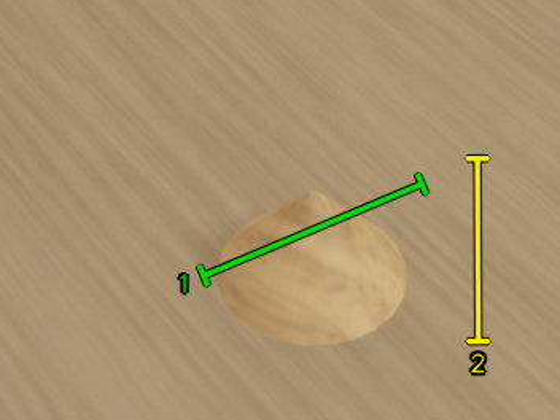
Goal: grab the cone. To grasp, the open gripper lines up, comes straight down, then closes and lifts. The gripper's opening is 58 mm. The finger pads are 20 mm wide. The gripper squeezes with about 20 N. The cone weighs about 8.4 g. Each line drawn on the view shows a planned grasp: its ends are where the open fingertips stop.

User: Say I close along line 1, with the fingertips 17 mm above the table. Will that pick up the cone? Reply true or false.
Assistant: false
